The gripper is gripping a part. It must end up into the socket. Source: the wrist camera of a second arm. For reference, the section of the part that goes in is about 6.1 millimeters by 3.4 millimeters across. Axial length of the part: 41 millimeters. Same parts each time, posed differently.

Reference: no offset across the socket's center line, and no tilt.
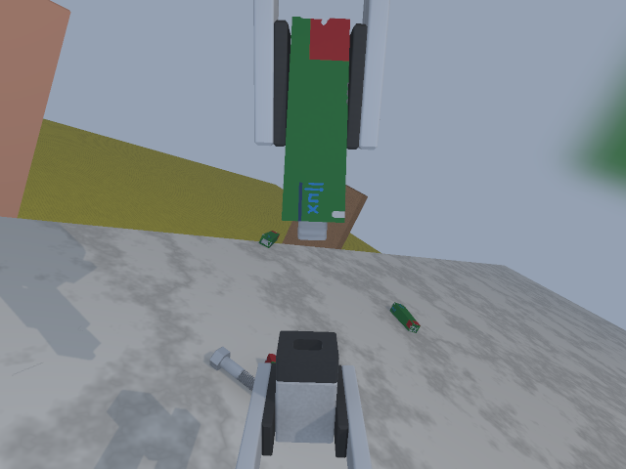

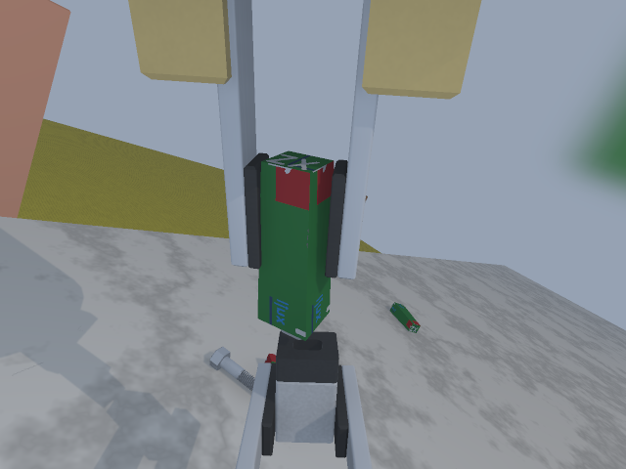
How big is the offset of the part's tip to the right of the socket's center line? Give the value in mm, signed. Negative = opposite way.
-3
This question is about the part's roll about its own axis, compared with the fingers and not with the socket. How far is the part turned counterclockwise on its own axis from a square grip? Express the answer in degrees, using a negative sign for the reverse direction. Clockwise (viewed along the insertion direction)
-22.2
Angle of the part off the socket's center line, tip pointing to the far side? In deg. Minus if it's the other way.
12.0
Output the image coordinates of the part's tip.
(293, 331)

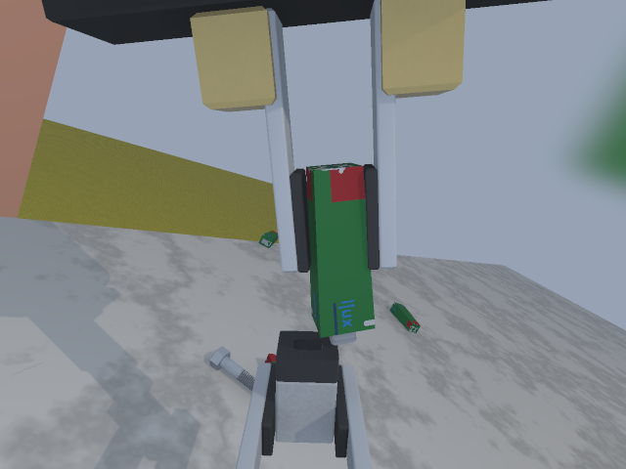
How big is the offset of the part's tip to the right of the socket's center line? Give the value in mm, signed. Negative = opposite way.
8
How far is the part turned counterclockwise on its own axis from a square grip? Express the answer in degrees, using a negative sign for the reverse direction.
15.1
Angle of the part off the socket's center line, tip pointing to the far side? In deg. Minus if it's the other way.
-0.2
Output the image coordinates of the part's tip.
(342, 339)

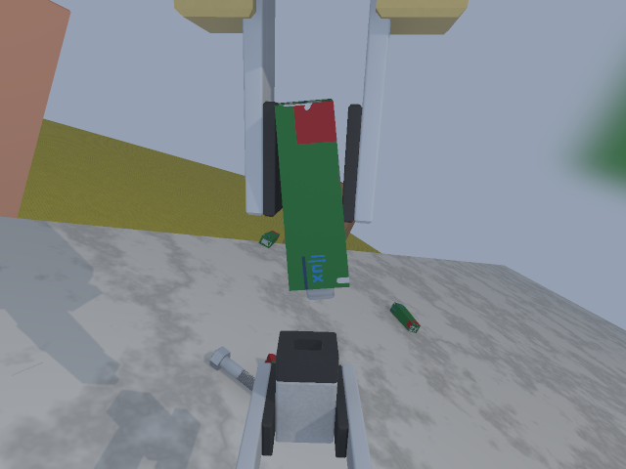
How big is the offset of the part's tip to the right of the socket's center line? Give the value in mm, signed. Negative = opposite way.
2
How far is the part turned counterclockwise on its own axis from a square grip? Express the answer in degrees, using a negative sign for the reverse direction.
8.5
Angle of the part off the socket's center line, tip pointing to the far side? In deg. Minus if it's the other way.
6.9
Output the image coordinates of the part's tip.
(320, 295)

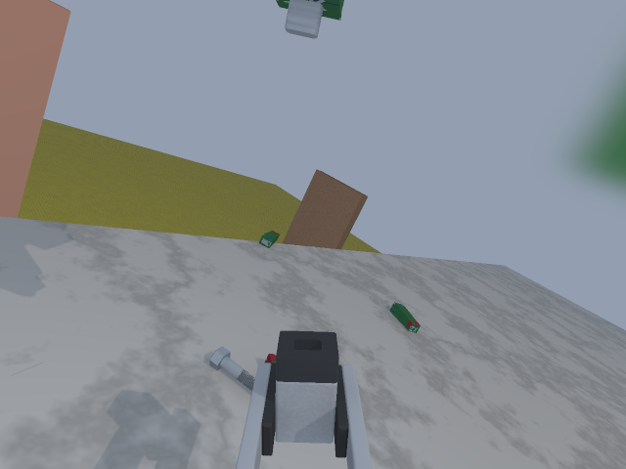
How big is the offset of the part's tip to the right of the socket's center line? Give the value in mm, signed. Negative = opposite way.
-4
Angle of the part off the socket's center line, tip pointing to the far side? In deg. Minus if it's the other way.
-0.7
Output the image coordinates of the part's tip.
(301, 33)

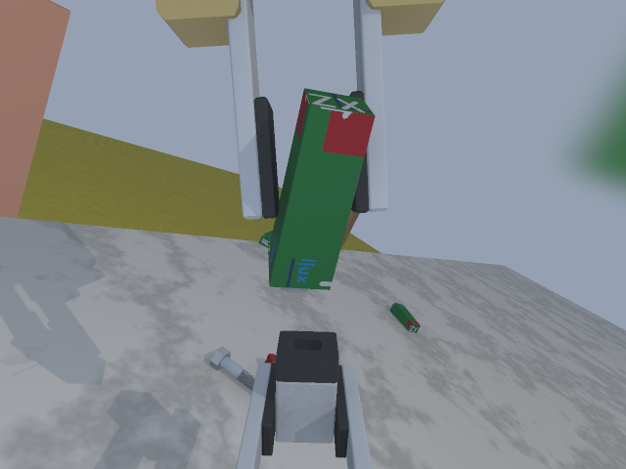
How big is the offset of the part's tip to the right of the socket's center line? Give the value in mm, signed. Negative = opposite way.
-4
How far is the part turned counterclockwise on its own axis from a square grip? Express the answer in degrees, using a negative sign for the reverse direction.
5.2
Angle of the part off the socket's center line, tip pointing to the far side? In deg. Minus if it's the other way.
19.4
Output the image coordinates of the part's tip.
(293, 286)
